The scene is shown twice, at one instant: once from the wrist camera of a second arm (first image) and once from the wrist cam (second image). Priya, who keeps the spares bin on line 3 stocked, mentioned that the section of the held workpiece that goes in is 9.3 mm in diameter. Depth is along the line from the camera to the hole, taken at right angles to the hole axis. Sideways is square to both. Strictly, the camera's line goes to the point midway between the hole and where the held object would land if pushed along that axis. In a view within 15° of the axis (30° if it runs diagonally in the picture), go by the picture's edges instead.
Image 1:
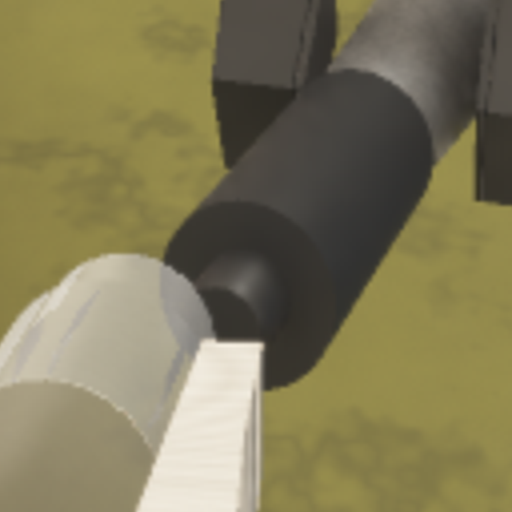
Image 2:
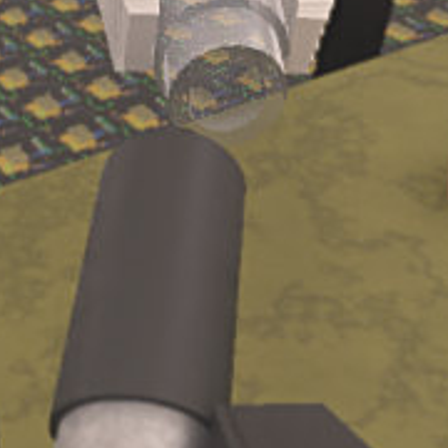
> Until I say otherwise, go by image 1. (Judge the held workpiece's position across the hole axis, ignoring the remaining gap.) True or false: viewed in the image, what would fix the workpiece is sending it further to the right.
False
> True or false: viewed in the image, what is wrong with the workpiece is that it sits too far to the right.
True
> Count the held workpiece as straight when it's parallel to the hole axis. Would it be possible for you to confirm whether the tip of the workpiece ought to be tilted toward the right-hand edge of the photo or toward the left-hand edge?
It ought to be tilted toward the right-hand edge.
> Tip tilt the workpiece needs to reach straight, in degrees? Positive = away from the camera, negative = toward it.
-5°
